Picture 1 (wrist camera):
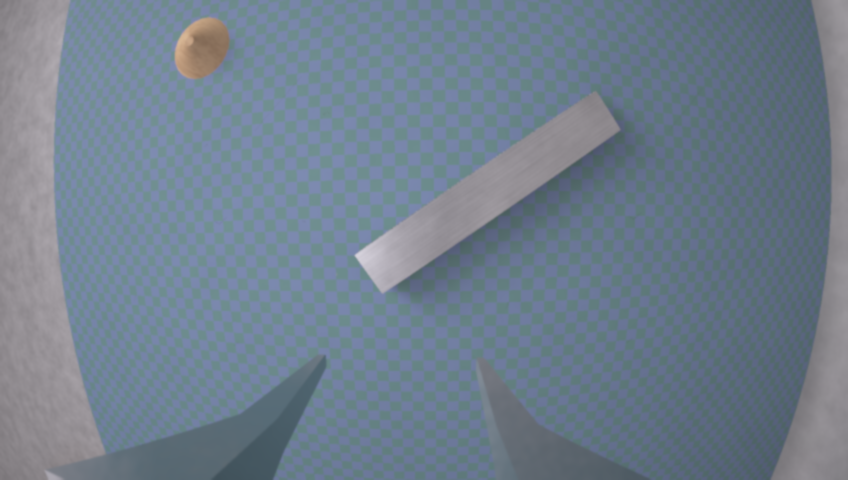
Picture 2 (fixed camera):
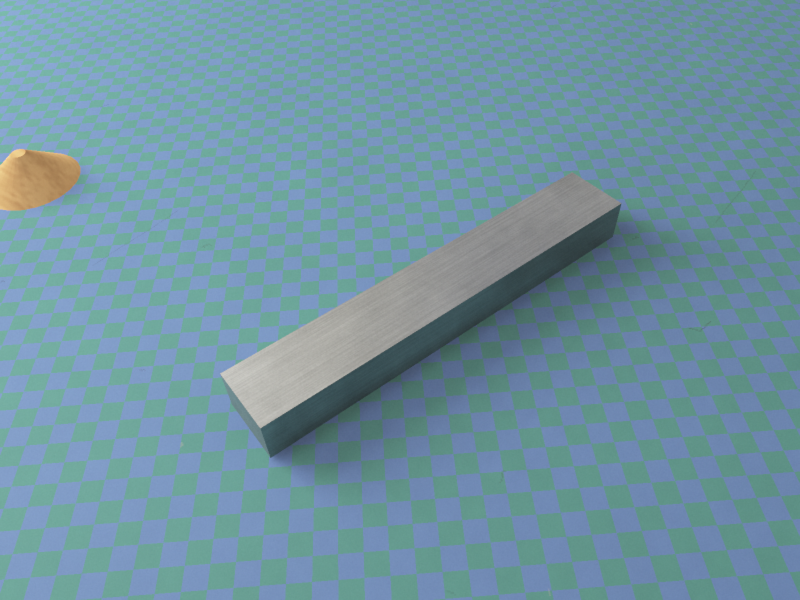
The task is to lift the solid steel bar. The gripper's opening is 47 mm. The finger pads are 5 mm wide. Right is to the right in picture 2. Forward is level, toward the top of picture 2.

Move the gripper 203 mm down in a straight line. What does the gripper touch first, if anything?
The solid steel bar
